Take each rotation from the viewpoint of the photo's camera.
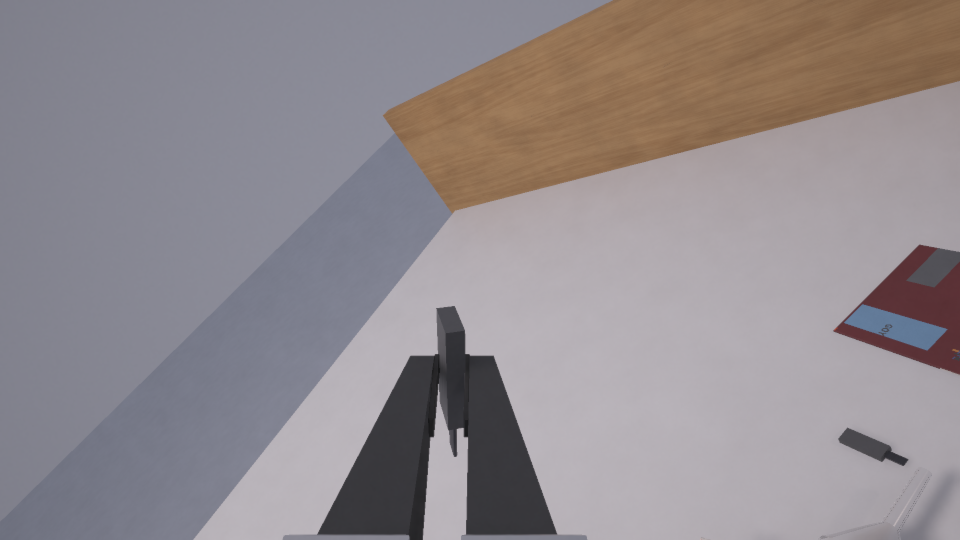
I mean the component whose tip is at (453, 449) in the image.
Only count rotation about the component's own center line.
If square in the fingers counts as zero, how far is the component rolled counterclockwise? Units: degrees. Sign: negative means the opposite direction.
14

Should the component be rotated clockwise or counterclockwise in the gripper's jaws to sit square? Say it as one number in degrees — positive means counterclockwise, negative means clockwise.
-14

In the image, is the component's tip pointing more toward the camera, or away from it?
Away
